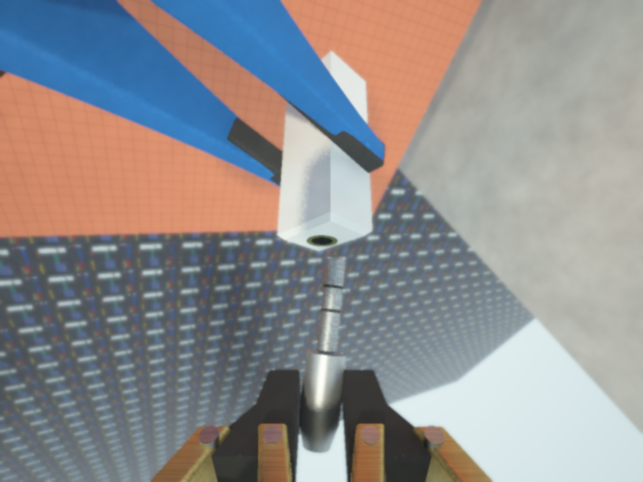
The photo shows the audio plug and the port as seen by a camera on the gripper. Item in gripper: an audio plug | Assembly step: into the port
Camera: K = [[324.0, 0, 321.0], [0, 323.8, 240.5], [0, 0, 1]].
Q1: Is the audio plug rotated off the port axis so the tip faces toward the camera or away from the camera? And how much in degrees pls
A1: Toward, 9°
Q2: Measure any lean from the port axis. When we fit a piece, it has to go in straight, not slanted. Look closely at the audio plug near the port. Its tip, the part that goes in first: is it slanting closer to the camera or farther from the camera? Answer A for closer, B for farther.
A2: A
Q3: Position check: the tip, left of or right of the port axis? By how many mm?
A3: Right, 4.6 mm
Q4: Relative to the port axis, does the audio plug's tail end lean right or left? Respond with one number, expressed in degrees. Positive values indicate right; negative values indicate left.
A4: -6
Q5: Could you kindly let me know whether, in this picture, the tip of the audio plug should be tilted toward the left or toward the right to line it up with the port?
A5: The tip should be tilted toward the left.
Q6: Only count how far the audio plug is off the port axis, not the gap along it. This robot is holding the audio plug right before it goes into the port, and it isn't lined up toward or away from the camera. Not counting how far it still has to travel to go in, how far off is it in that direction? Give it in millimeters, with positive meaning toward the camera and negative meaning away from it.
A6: -5.6 mm
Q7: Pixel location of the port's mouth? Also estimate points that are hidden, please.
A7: (322, 241)
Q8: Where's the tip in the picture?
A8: (336, 258)
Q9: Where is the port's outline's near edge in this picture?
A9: (321, 236)
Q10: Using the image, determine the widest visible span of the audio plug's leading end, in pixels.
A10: 13 px
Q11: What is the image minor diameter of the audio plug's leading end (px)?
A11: 2 px
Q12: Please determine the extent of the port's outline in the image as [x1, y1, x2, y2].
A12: [311, 236, 332, 244]
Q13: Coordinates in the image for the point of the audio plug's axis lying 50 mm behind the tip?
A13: (318, 423)
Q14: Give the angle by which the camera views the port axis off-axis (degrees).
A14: 69°
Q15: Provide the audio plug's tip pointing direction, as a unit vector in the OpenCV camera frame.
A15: [0.11, -0.97, 0.21]
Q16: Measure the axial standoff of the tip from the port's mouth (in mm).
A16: 4.0 mm
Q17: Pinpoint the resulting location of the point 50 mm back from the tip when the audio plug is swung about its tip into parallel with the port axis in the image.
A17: (336, 431)
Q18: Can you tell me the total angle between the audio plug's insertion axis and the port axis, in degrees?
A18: 10°
